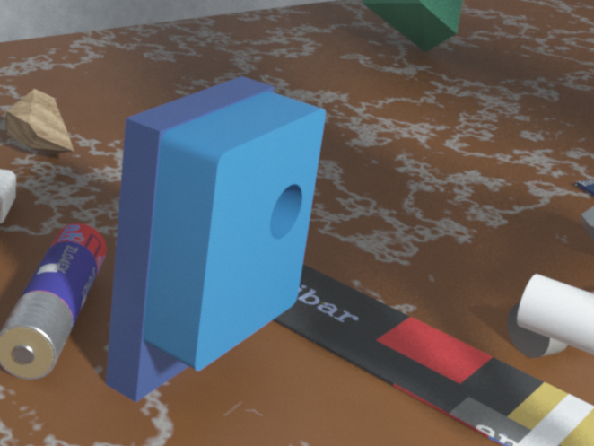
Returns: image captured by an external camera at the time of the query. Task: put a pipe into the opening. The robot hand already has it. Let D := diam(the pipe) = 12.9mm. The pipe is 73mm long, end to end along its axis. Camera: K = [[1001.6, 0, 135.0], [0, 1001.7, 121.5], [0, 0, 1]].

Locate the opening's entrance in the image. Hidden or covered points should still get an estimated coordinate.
[286, 211]
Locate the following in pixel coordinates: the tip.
[528, 300]
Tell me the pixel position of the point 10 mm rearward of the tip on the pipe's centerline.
[571, 316]
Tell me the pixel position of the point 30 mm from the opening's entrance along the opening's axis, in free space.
[384, 251]
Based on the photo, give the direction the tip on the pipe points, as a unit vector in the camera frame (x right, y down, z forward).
[-0.77, -0.26, 0.58]
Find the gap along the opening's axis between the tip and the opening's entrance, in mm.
68
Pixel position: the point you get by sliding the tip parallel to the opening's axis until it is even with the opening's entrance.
[285, 203]
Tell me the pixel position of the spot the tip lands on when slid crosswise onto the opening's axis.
[527, 309]
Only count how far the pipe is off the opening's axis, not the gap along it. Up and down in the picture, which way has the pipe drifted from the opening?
Up
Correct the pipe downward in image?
Yes
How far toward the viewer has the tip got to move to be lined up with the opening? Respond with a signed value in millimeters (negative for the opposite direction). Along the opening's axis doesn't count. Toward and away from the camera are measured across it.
-3
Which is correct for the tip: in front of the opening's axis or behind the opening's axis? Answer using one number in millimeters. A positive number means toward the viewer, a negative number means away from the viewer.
3
